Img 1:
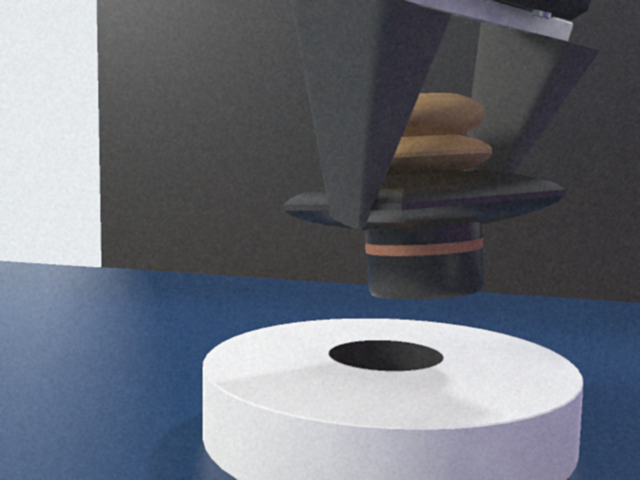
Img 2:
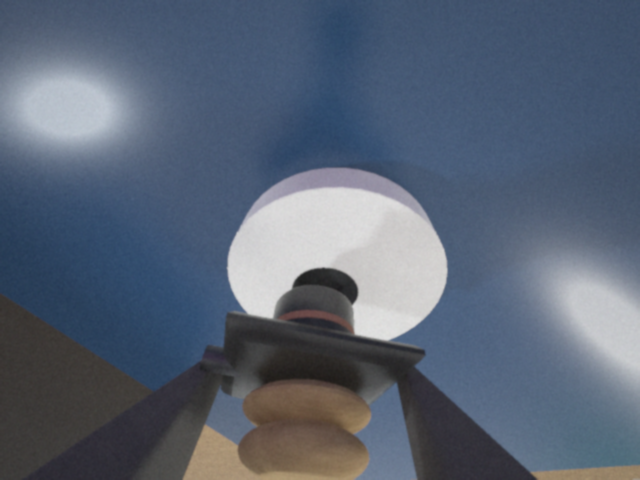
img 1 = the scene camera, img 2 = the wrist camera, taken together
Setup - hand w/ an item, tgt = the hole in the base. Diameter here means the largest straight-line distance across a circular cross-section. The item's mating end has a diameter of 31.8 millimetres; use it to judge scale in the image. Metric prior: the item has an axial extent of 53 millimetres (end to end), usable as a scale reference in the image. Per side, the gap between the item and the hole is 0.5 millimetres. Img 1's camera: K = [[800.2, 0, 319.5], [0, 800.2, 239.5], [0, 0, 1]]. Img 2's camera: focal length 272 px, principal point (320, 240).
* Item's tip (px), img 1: (426, 290)
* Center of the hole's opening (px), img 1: (385, 354)
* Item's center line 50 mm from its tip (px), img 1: (417, 108)
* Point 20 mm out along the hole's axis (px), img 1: (387, 285)
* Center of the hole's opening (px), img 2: (324, 292)
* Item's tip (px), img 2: (314, 309)
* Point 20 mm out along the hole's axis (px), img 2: (322, 327)
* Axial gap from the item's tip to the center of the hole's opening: 19.3 mm
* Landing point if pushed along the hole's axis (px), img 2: (317, 276)
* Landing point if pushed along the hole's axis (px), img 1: (423, 358)

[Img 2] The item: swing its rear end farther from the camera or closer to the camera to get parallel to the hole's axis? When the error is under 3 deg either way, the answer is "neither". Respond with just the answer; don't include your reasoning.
Closer

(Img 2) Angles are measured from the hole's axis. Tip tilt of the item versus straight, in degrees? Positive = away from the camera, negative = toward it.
-5°

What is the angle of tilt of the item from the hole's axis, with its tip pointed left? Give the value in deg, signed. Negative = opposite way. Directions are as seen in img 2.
1

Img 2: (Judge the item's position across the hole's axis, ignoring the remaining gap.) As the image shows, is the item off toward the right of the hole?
No

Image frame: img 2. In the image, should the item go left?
No

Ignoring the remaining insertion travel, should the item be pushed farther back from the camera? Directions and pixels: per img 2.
Yes.
